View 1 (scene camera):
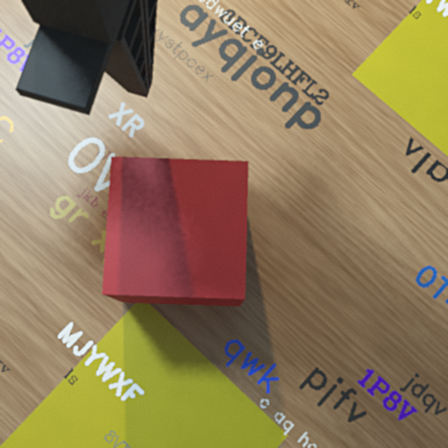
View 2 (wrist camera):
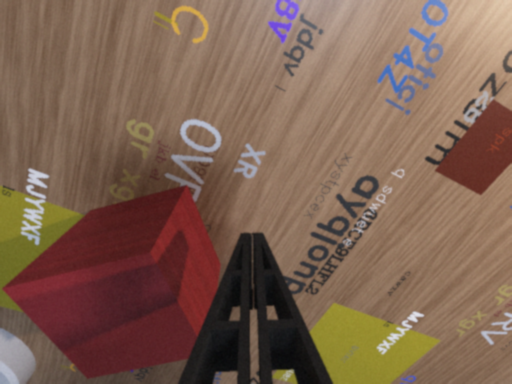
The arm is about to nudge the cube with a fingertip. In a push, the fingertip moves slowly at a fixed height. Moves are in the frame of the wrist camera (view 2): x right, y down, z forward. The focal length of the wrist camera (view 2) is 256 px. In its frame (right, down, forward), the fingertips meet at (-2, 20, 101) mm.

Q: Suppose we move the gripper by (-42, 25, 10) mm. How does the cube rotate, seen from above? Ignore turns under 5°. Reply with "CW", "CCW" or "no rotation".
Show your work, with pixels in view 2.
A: The push goes from (252, 242) to (155, 294).
In view 2, it goes mostly left.
The center of mass is at (141, 273). Projected to the push's height, it's at (120, 312).
The push's line passes through the center of mass.
Pushing left, through the center of mass, slides it with almost no turn.
Answer: no rotation

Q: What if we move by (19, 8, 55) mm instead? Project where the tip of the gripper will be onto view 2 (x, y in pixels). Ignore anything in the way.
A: (283, 237)
